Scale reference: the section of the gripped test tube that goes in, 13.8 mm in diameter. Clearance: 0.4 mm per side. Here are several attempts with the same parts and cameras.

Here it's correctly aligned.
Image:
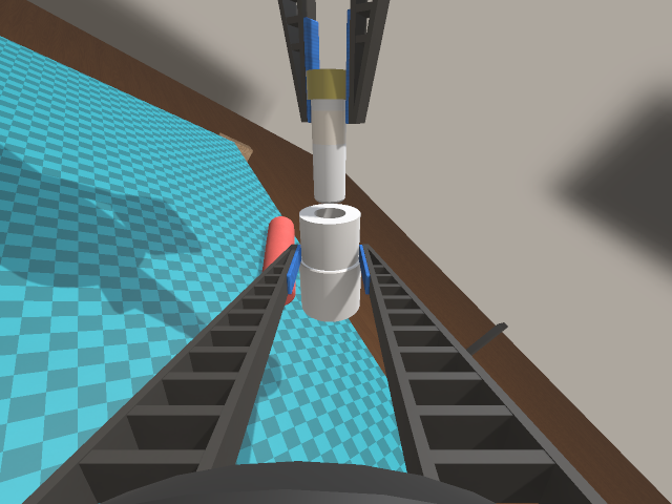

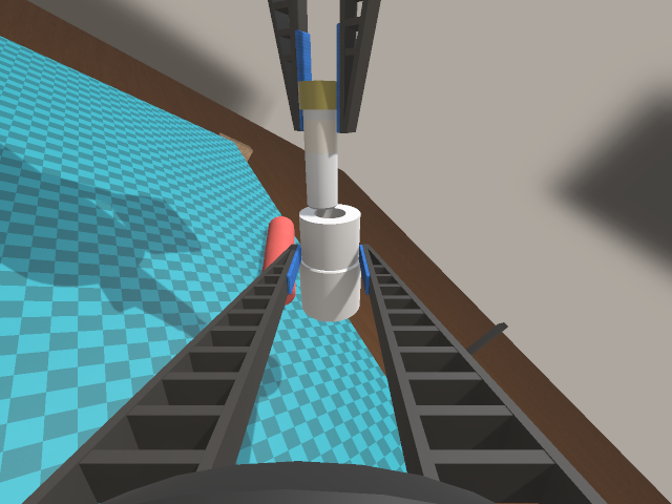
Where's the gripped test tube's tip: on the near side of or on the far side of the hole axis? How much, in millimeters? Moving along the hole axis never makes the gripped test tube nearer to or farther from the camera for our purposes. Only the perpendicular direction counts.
1.6 mm to the far side

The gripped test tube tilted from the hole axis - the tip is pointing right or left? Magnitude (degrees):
0°

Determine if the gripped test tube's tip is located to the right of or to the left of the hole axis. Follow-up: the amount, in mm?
3.3 mm left

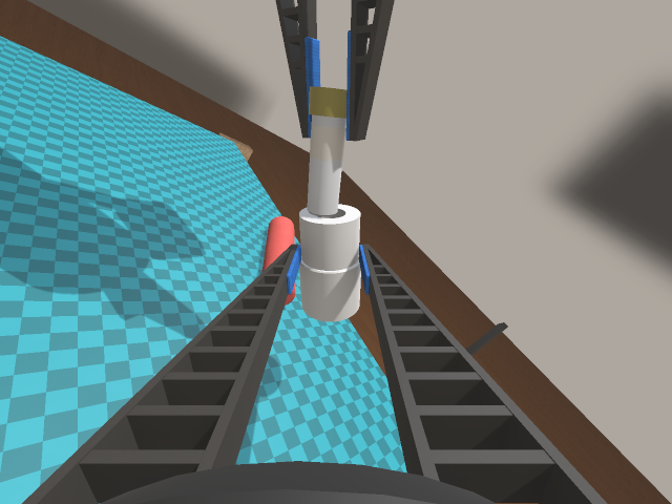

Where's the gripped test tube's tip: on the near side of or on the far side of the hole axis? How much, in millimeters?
0.9 mm to the near side

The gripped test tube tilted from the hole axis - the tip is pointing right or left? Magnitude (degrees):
5° left

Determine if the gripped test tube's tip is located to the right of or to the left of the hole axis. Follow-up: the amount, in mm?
3.5 mm left

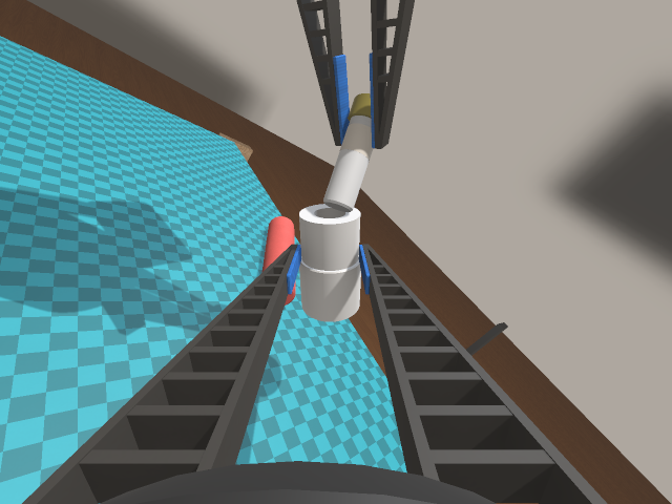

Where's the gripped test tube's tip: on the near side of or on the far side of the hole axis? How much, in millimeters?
3.0 mm to the near side

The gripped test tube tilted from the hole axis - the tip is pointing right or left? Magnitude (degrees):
19° left

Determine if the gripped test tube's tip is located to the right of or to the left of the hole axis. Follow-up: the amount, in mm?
3.4 mm right

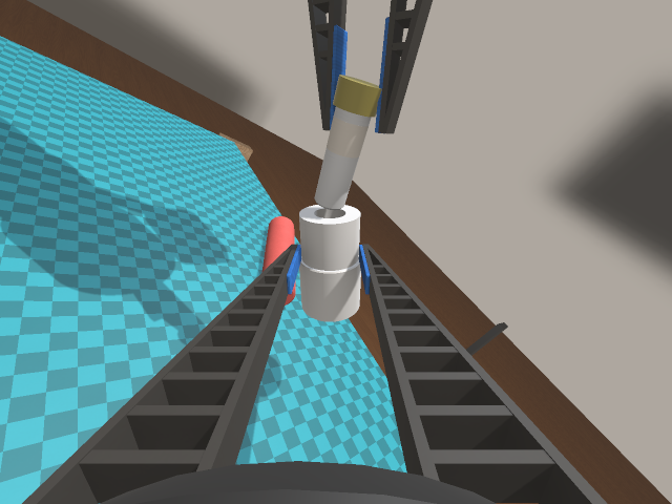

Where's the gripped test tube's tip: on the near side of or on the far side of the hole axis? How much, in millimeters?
0.1 mm to the near side

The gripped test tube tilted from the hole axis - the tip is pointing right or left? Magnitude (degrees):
14° left

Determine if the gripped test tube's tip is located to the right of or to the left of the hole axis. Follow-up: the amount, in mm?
0.3 mm left

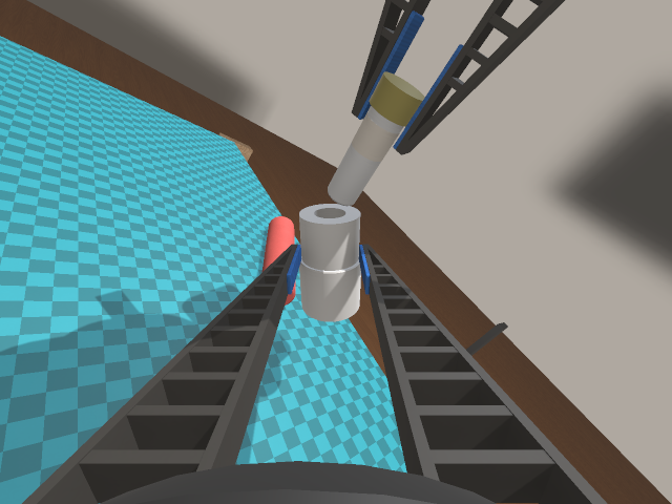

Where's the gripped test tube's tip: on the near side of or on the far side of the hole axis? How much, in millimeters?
0.8 mm to the near side

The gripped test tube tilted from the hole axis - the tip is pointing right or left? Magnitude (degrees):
25° left

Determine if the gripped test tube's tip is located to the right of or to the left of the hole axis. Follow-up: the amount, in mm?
4.9 mm right

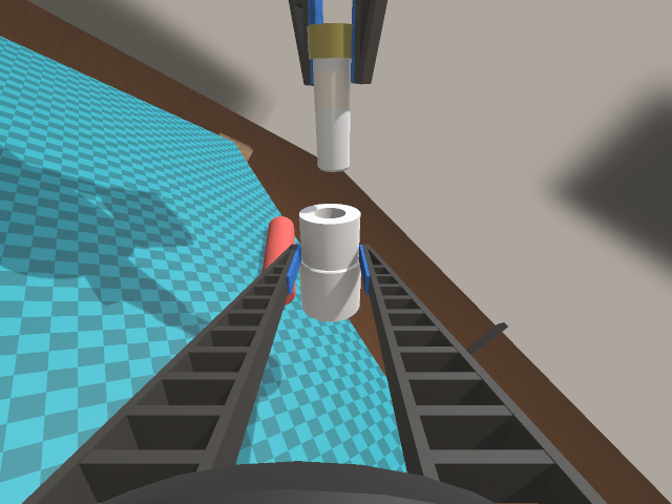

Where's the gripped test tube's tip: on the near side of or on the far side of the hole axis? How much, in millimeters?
3.0 mm to the far side

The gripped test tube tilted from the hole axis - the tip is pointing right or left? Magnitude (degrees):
1° right

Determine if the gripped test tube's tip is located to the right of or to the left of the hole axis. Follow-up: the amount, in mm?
1.9 mm right

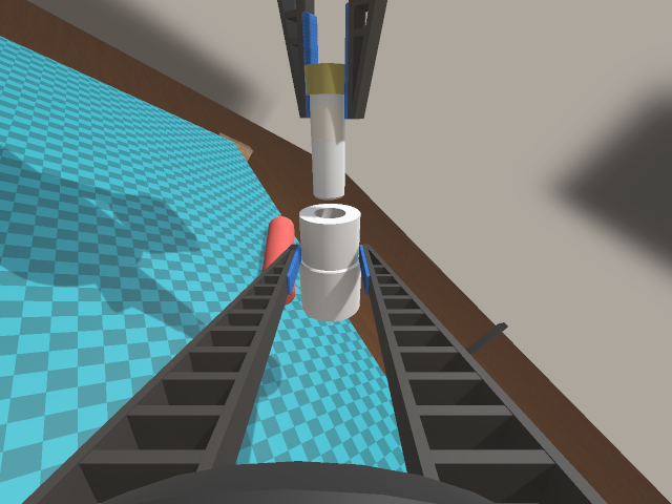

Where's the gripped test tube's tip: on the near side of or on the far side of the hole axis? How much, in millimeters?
0.2 mm to the near side

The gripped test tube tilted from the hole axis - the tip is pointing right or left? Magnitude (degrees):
0°

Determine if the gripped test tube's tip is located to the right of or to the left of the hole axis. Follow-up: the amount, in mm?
0.3 mm left
